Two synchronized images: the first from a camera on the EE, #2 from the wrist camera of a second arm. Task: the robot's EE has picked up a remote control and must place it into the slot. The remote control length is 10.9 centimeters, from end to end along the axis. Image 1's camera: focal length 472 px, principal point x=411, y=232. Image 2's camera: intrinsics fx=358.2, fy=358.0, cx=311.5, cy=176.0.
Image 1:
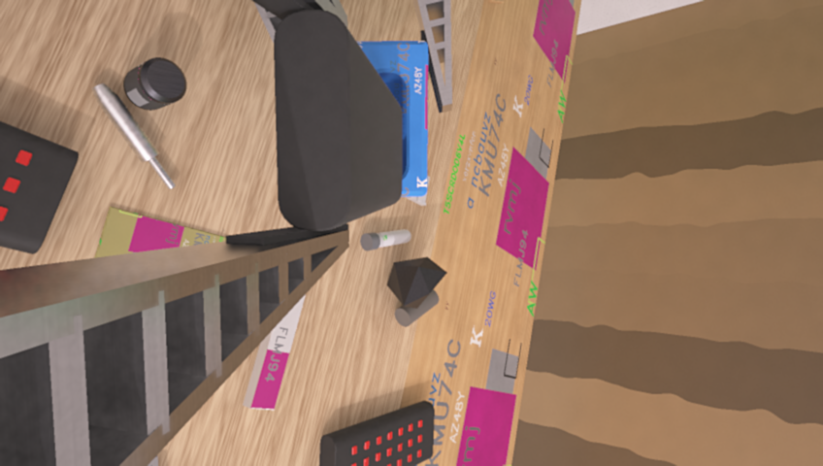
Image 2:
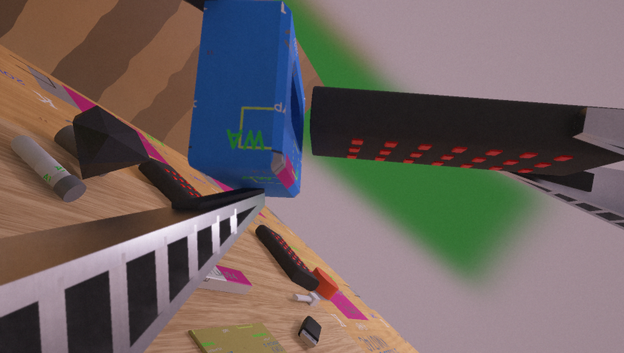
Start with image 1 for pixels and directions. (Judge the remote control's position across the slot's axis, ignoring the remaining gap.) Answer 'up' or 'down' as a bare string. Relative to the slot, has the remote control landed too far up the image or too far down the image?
down

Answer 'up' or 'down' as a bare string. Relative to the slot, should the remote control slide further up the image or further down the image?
up

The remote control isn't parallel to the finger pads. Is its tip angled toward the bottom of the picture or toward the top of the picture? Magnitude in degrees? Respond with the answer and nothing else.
1° up

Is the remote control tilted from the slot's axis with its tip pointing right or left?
Right

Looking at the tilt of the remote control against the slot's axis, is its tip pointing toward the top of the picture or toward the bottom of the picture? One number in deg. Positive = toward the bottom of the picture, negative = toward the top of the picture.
-1

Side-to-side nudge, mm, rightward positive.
0.8 mm
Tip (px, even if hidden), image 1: x=383, y=152
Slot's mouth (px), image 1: x=386, y=127
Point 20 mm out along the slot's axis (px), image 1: x=381, y=120
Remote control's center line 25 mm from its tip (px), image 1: x=374, y=148
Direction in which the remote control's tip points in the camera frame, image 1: [0.08, -0.11, 0.99]
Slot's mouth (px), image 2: x=298, y=112
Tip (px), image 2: x=312, y=124
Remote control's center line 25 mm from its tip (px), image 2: x=376, y=129
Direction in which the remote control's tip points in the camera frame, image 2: [-1.00, -0.08, 0.04]
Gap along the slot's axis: 4.9 mm
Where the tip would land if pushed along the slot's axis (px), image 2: x=300, y=124
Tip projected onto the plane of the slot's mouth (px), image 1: x=384, y=153
